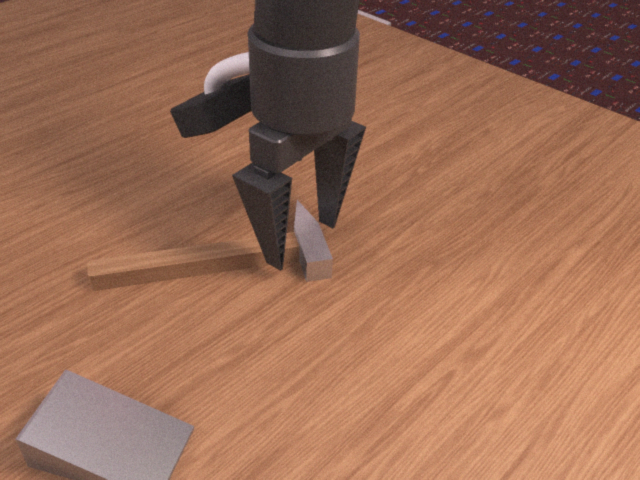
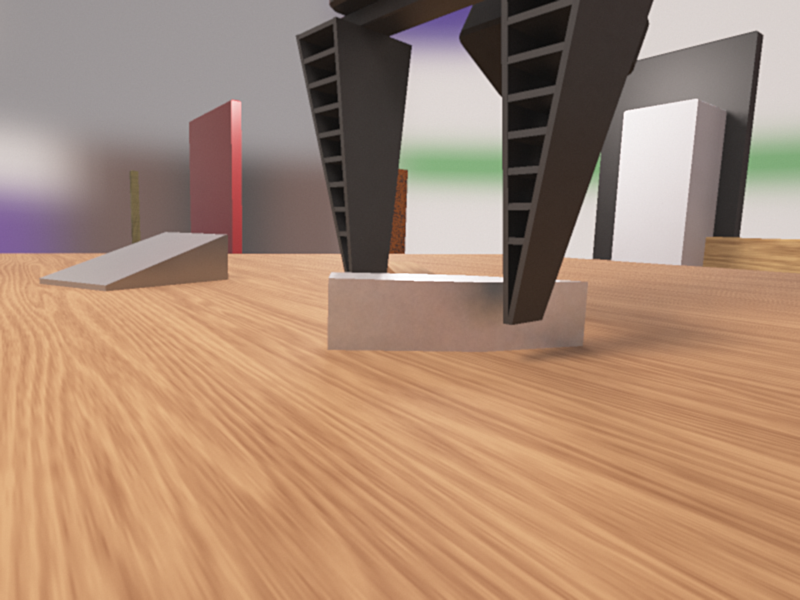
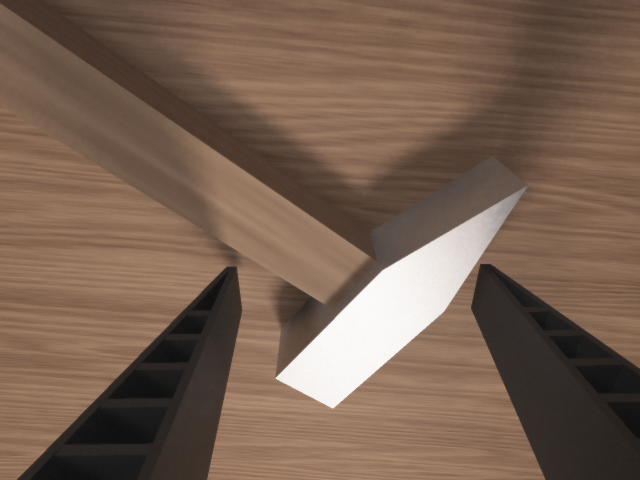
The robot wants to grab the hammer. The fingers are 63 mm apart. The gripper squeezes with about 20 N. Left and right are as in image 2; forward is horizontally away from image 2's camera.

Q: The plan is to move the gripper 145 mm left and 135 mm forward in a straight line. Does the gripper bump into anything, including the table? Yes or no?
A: Yes
